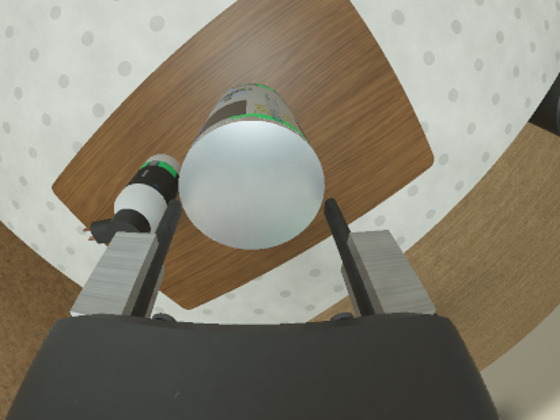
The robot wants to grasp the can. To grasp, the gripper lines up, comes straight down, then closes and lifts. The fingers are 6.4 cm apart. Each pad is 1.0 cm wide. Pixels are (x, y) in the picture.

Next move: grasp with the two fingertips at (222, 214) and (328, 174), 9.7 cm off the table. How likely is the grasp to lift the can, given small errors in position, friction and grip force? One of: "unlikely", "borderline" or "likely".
borderline
